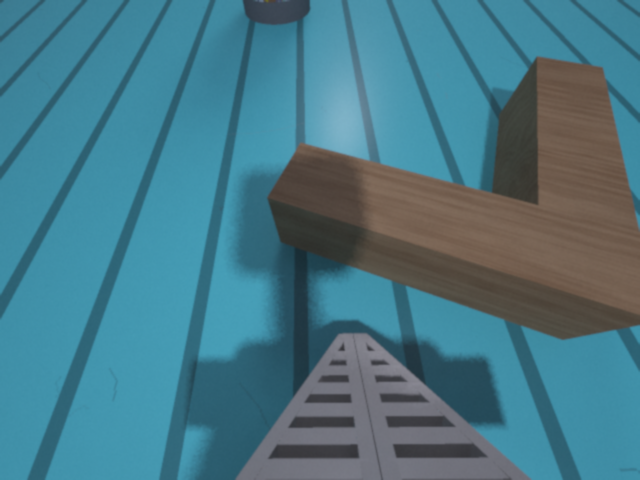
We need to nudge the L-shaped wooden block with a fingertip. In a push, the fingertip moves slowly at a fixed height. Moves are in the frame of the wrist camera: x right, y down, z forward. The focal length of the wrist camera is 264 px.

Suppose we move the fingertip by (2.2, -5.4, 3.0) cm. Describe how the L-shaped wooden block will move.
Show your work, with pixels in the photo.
The push goes from (352, 340) to (392, 195).
In the photo, it goes mostly up.
The center of mass is at (488, 195). Projected to the push's height, it's at (481, 202).
The push's line passes left of the center of mass.
Pushing up, left of the center of mass, turns it clockwise.
Answer: It slides, and turns clockwise by about 20° (seen from above).
